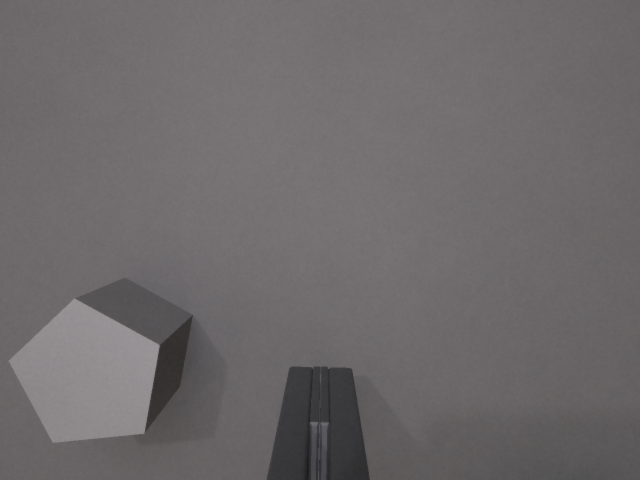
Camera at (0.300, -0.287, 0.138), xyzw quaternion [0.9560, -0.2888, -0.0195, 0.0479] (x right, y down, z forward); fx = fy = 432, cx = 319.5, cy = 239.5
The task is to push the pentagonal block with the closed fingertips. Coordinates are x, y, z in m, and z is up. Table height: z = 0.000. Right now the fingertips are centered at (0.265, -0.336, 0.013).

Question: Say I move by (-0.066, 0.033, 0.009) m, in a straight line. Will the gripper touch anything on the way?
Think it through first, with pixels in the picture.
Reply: Path of the gripper's tip: (320, 396) to (62, 439)
Height above the table: 0.013 m to 0.022 m
After 0.037 m, a finger hits the pentagonal block at (160, 390).
Answer: Yes
